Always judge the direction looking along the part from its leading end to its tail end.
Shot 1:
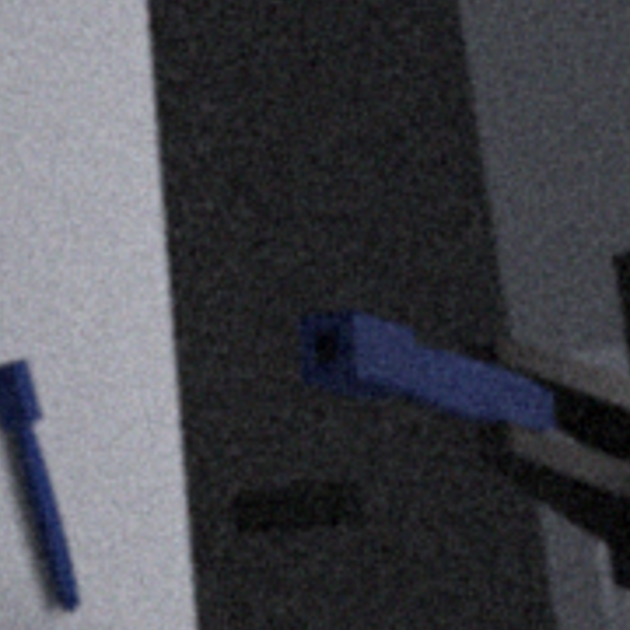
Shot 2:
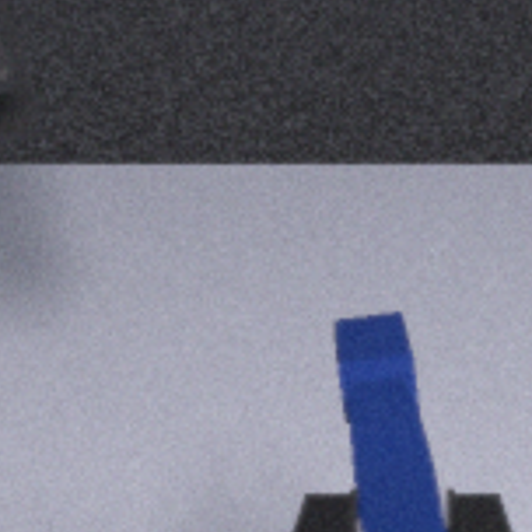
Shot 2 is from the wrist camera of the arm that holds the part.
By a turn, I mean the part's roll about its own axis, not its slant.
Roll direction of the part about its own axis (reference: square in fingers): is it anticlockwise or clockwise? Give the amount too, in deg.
clockwise, 6 degrees
